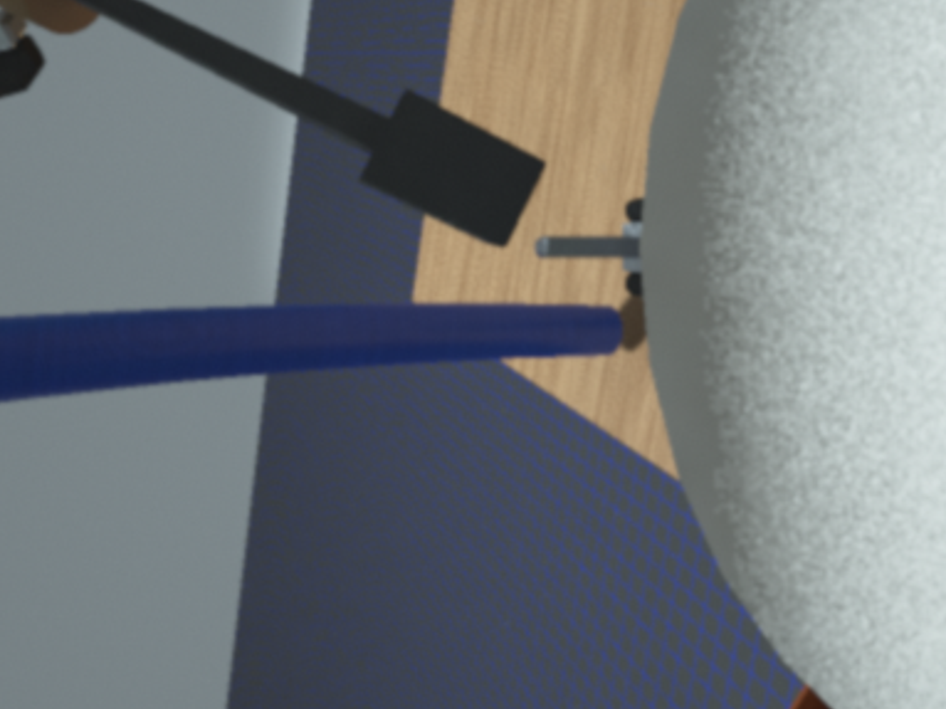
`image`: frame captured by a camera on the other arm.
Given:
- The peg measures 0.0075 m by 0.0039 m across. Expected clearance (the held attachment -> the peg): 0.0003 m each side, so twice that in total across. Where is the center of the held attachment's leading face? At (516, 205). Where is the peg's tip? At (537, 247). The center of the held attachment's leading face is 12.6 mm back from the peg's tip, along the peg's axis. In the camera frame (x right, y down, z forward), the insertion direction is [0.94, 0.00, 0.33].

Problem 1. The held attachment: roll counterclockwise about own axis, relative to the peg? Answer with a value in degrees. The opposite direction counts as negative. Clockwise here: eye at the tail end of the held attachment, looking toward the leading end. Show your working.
Across its leading end, its midline runs from (496, 247) to (536, 165)
Matched to the peg, that would run from (496, 247) to (535, 165)
So it's rolled about 2° clockwise
Answer: -2
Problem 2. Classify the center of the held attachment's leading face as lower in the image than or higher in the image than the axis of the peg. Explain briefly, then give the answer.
Leading end at (516, 205), peg at (537, 247)
Gap along the axis ≈ 12.6 mm
Pushed straight on, it lands at (619, 207)
Its miss has a component of 38.6 px up in the image
Scale that way ≈ 6.58 px/mm
Offset = 38.6 / 6.58 = 5.9 mm
Answer: Higher
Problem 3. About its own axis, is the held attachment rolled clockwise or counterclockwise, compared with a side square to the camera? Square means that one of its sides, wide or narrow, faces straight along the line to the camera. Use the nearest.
Counterclockwise
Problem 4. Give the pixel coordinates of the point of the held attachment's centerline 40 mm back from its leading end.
(160, 28)
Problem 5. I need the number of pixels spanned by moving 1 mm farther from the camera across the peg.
1.1
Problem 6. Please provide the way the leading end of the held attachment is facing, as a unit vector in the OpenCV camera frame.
[0.84, 0.43, 0.32]
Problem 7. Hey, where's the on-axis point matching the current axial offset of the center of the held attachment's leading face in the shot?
(467, 247)
